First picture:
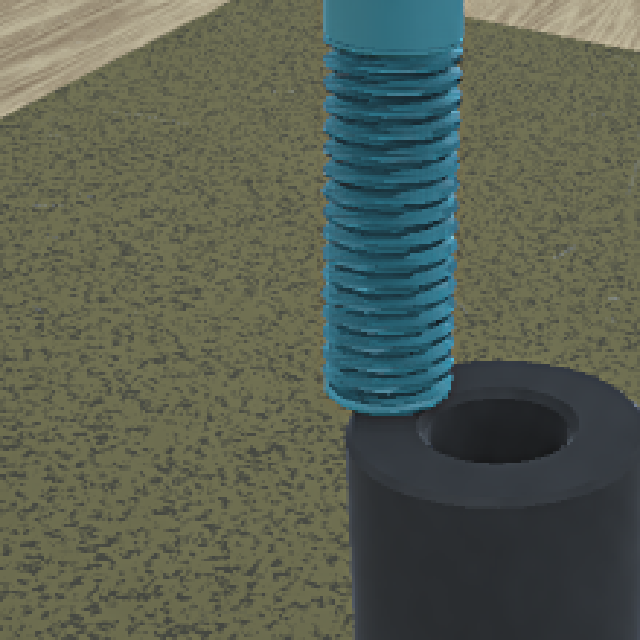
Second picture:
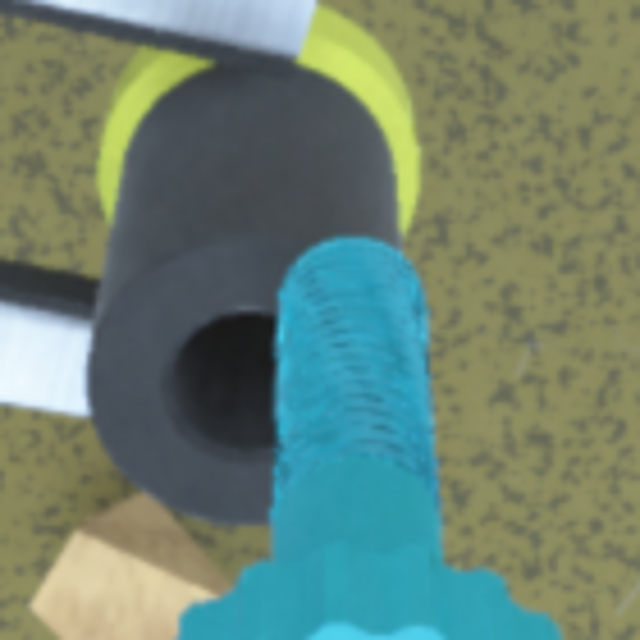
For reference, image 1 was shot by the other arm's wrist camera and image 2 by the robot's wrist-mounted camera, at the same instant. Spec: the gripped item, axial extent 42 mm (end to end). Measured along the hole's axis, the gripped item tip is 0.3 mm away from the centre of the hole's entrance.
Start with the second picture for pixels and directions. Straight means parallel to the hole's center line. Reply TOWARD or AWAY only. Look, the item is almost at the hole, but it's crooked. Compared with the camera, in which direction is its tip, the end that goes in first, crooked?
TOWARD
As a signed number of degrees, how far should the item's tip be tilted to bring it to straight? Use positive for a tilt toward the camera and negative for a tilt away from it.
-3°
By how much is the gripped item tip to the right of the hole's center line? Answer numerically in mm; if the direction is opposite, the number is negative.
5.6
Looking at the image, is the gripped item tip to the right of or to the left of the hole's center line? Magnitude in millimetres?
5.6 mm right
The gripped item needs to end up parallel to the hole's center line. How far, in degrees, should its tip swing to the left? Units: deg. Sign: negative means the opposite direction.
0
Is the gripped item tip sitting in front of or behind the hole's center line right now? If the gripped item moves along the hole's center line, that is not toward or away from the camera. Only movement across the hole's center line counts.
In front
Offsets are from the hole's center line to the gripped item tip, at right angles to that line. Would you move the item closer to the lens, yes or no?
No
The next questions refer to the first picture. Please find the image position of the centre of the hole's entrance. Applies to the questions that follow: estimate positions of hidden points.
x=498, y=423
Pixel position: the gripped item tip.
x=387, y=389
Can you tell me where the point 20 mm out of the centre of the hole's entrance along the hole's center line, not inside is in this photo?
x=497, y=97
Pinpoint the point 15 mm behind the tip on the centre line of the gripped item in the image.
x=391, y=155
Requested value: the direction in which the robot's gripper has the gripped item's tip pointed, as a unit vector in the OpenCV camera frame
[-0.06, 0.92, 0.38]
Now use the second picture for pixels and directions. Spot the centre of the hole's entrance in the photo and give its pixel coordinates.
x=248, y=385
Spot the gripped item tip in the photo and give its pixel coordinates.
x=352, y=298
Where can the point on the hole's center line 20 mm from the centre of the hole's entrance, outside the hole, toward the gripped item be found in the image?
x=238, y=587
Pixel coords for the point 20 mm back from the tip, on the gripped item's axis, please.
x=356, y=504
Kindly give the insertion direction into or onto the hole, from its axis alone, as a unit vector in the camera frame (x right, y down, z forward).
[-0.06, -0.30, 0.95]
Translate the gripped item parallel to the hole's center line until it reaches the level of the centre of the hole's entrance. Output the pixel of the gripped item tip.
x=352, y=295
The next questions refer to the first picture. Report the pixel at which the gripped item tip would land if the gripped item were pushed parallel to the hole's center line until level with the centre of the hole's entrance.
x=387, y=393
